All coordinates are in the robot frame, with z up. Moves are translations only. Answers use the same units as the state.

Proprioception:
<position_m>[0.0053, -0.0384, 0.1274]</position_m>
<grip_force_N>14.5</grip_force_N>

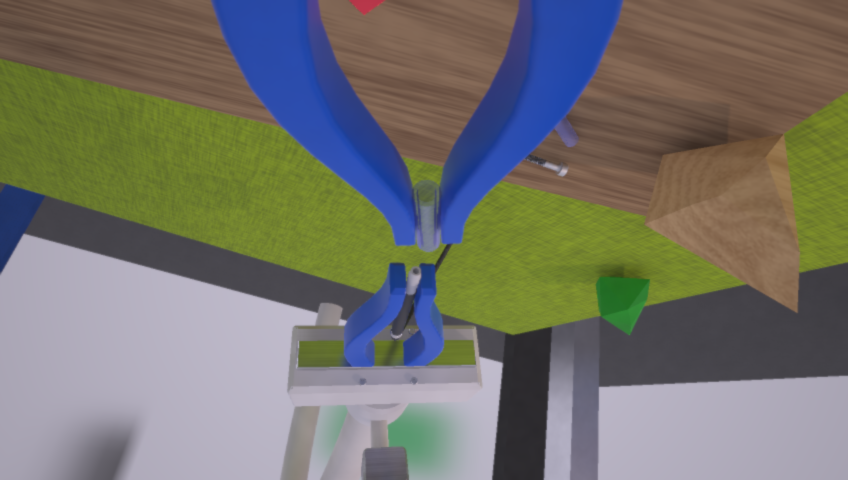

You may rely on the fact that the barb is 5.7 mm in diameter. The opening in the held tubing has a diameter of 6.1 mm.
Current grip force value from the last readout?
14.5 N
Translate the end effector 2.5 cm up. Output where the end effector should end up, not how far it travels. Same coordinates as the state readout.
[0.0053, -0.0384, 0.1524]
